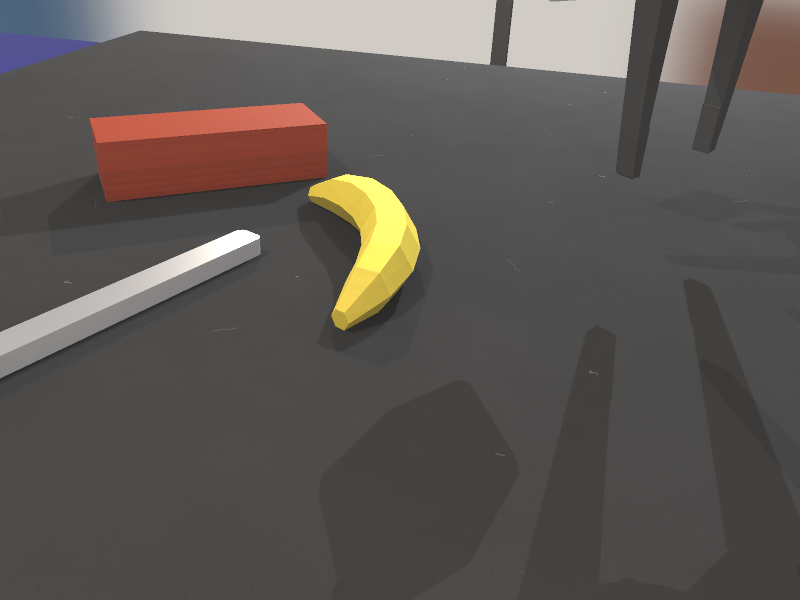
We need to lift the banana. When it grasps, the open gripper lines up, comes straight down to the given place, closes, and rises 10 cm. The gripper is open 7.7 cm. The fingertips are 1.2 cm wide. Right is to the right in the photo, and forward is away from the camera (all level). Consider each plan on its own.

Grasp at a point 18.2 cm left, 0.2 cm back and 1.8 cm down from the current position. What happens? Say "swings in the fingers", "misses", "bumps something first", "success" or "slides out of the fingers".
misses

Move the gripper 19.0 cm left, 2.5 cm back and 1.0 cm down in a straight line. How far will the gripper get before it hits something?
All the way

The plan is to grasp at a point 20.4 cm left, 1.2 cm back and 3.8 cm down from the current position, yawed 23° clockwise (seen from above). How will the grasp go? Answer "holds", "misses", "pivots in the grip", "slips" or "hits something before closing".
hits something before closing
